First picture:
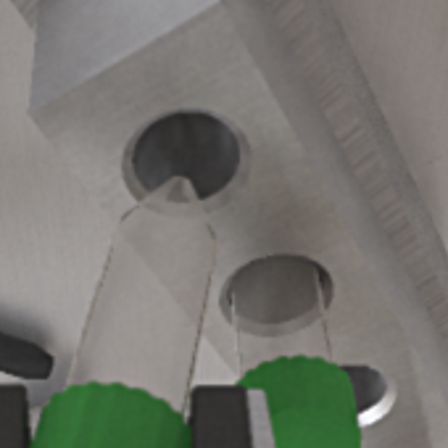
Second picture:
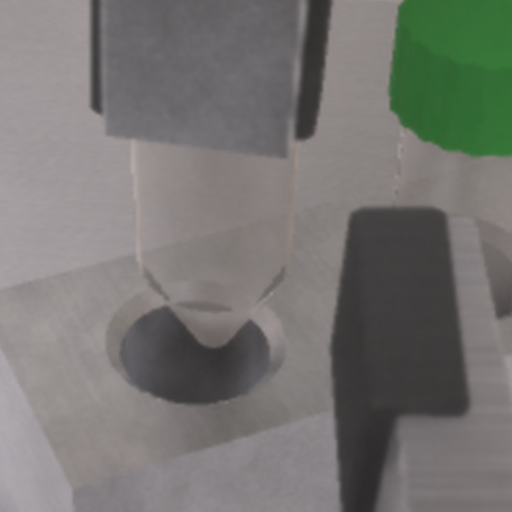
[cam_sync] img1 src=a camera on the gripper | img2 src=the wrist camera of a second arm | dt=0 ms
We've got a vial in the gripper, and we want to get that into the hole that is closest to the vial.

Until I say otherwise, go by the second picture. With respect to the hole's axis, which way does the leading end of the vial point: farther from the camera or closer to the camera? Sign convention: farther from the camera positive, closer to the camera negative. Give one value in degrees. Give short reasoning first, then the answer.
If it were straight, the vial would be seen about 47° from end-on
It's seen about 36° from end-on
Its tail end leans 47 - 36 = 11° closer to the camera, so its leading end points farther from the camera
Answer: 11

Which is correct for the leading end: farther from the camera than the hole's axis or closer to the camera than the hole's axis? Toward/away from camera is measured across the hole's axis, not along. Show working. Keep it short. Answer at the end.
The second picture: leading end at [213, 332], hole at [195, 340]
The first picture: leading end at [179, 187], hole at [186, 165]
Let g be the gap along the axis, d the offset away from the second picture's camera, and s the offset to the right in the second picture
s ≈ 1.9 mm
In the second picture it looks 0.9 mm out along the axis: 0.73 g + 0.68 d = 0.9
In the first picture it looks -1.3 mm across the axis (right is positive): 1.0 d = -1.3
Solving: g = 2.4 mm, d = -1.3 mm
Answer: Closer
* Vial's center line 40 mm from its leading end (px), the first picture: [131, 379]
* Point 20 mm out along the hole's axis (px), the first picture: [192, 253]
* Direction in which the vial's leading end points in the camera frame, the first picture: [0.20, -0.78, 0.59]
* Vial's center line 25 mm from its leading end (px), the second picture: [214, 178]
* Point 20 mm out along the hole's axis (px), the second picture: [200, 195]
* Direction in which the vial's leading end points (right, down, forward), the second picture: [0.02, 0.60, 0.80]
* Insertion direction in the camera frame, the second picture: [-0.01, 0.74, 0.67]
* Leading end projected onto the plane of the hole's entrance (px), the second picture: [213, 349]
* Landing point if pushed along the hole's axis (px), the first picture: [178, 177]

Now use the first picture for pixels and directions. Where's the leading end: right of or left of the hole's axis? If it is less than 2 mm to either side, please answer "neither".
neither

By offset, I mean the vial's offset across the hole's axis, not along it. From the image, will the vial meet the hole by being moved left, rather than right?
No
